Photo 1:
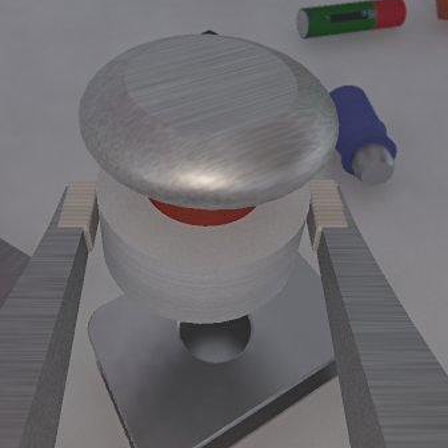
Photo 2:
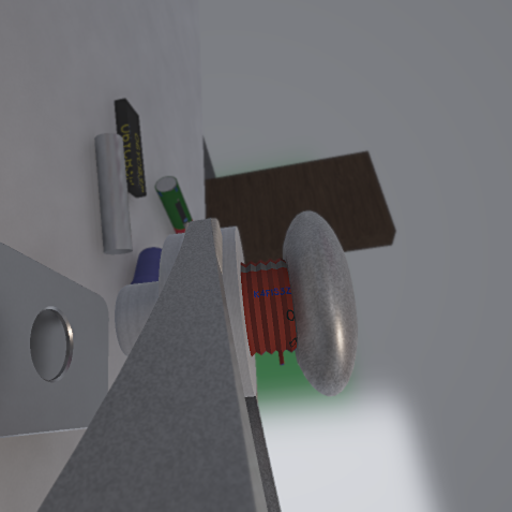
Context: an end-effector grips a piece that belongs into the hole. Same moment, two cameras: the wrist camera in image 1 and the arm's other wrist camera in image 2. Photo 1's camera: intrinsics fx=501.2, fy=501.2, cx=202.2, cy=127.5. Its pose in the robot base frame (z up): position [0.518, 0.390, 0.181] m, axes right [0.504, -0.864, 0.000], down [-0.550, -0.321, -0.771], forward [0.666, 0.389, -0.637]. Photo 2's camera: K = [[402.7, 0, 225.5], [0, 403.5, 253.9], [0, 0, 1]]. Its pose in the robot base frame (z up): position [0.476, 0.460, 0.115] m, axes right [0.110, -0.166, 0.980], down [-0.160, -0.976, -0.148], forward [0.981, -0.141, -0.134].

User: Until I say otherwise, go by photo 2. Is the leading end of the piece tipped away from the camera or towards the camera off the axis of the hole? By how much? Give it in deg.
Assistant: towards, 3°
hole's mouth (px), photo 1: (215, 325)
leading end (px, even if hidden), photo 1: (197, 273)
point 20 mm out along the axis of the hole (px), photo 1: (216, 286)
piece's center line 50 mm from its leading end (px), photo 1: (208, 121)
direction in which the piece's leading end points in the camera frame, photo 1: [-0.05, 0.78, 0.62]
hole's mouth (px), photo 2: (53, 343)
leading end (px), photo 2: (127, 321)
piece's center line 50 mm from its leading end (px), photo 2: (304, 302)
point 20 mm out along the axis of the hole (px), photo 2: (116, 335)
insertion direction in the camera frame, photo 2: [-0.98, 0.15, 0.13]
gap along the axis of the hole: 25.4 mm
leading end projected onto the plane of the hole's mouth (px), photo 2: (45, 332)
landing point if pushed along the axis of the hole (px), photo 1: (197, 324)

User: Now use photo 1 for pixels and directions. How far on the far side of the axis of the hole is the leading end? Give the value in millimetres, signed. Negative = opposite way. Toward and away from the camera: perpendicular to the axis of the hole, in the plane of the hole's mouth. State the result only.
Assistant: +0.1
